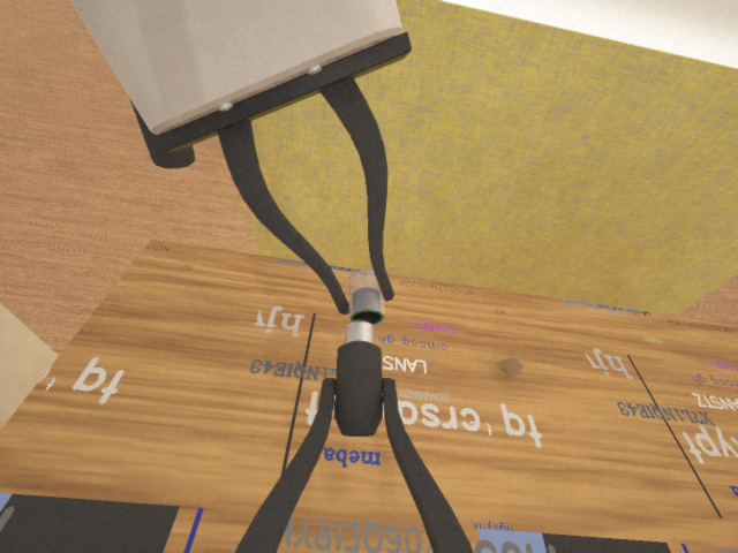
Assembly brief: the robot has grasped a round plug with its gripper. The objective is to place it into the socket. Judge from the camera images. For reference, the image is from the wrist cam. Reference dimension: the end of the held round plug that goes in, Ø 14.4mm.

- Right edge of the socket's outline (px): (381, 317)
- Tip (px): (359, 323)
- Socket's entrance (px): (367, 318)
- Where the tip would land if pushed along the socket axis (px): (359, 317)
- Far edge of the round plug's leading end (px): (359, 328)
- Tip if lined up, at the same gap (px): (367, 324)

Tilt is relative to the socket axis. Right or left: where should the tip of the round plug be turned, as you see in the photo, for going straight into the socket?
left
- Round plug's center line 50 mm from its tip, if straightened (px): (363, 432)
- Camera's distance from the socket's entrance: 16.6 cm
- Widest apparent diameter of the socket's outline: 28 px
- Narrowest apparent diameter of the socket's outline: 13 px

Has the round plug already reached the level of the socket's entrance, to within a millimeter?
No
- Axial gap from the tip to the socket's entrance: 4 mm
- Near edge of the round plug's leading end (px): (359, 319)
